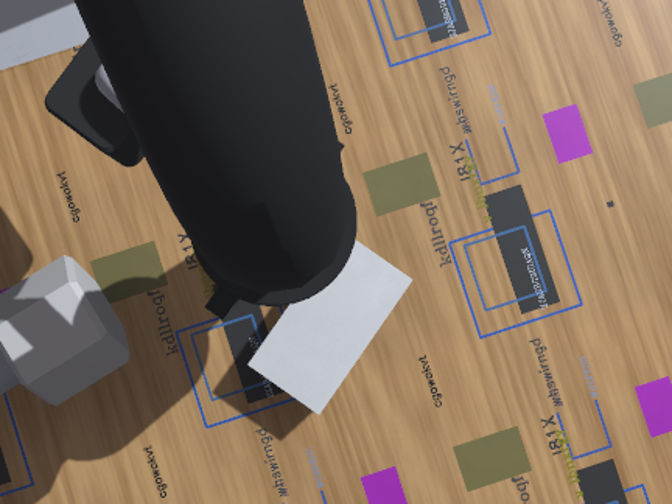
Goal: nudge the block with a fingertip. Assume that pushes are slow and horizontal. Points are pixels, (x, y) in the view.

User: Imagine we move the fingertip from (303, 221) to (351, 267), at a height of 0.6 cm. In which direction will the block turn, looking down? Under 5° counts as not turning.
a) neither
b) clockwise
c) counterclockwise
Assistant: b
